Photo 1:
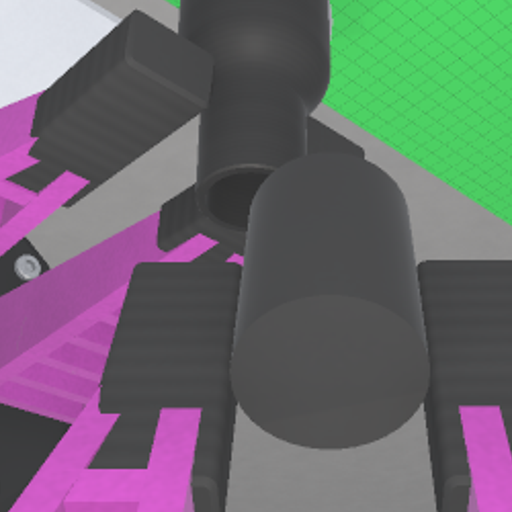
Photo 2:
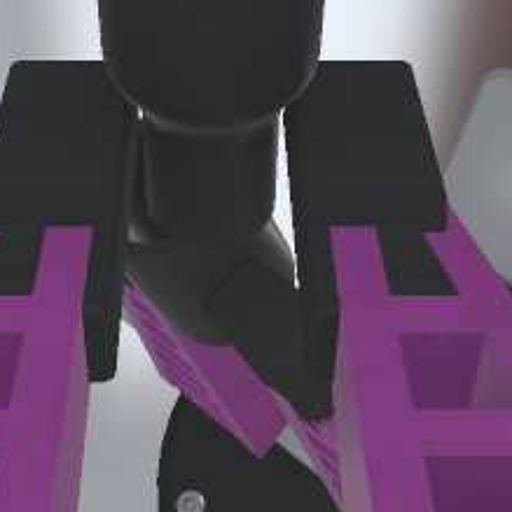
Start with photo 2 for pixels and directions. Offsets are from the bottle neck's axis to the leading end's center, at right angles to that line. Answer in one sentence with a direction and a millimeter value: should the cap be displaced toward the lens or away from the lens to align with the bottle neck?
It should be displaced 6.0 mm toward the lens.

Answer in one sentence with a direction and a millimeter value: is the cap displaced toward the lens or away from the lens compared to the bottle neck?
It is displaced 6.0 mm away from the lens.

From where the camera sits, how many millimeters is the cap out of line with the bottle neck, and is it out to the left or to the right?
5.2 mm, to the left

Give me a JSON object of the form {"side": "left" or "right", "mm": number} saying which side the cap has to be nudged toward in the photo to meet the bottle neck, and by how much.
{"side": "right", "mm": 5.2}

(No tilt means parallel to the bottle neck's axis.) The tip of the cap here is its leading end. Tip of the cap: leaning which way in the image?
Left

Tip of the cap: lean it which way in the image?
Right

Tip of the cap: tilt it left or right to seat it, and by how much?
Right by 18°

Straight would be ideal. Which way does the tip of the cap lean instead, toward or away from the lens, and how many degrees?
Toward the lens, 16°

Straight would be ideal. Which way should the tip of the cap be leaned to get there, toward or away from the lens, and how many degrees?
Away from the lens, 16°

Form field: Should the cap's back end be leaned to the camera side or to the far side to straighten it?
The back end should be leaned 16° to the camera side.
